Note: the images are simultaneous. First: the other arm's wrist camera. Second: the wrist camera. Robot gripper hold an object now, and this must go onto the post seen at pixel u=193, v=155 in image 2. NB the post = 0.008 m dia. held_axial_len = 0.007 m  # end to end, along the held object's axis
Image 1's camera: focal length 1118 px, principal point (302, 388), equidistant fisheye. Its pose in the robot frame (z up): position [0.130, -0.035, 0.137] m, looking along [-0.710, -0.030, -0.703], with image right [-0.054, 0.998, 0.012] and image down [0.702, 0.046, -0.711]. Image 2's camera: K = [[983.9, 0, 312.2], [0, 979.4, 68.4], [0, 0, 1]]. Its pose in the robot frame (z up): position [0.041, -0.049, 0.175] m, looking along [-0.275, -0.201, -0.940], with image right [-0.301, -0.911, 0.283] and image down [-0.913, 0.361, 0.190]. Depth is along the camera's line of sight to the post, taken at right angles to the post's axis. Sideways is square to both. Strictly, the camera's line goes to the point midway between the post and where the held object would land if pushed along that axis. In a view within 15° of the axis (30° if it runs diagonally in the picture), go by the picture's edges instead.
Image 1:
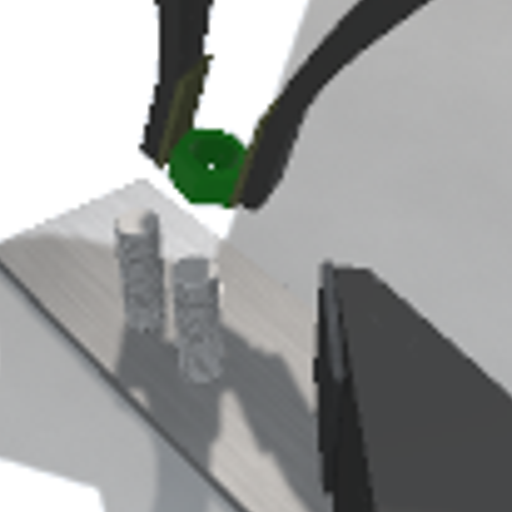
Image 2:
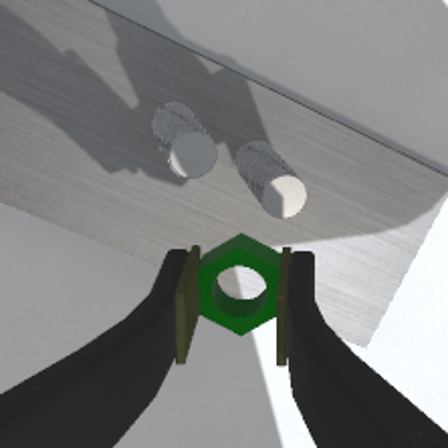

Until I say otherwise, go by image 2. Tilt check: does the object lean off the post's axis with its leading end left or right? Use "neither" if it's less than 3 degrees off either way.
right
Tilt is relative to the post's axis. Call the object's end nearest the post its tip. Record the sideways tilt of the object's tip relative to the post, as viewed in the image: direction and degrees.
Right, 14.8°
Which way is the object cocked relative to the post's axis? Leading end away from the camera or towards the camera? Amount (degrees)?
away, 8.7 degrees
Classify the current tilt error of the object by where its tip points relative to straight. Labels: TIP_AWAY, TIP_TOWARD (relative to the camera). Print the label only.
TIP_AWAY
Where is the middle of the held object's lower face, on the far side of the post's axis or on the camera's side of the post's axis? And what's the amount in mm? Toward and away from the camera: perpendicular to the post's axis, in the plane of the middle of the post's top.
far side, 21.2 mm
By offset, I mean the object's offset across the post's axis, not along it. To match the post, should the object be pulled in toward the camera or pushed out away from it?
Pulled in
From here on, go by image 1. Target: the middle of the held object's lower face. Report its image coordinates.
(206, 182)
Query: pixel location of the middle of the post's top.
(194, 269)
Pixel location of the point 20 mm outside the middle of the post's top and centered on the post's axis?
(188, 165)
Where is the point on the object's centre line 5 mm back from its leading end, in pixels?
(213, 161)
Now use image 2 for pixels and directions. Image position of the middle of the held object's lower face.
(243, 275)
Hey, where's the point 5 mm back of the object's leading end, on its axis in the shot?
(240, 287)
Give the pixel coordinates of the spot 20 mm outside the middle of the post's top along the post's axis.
(217, 194)
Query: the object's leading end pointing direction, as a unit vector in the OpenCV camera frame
[0.01, -0.19, 0.98]
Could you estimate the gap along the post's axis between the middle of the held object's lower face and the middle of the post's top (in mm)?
2.4 mm
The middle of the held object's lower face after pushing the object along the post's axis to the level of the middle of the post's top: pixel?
(240, 269)
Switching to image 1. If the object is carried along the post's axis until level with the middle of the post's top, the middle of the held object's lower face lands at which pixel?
(207, 193)
